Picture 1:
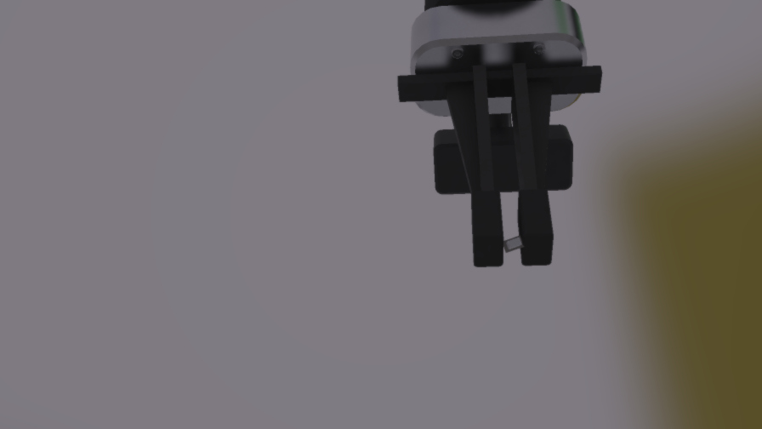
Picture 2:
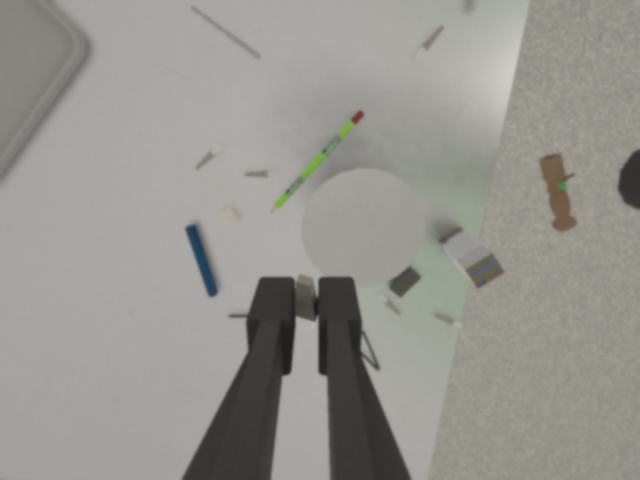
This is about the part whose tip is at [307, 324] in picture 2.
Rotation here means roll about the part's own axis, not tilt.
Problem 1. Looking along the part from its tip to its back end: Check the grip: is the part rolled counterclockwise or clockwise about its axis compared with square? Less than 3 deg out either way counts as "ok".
Counterclockwise
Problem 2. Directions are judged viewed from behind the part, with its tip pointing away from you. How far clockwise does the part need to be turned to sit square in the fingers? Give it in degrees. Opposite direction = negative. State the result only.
-18
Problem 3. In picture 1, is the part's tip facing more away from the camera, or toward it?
Toward
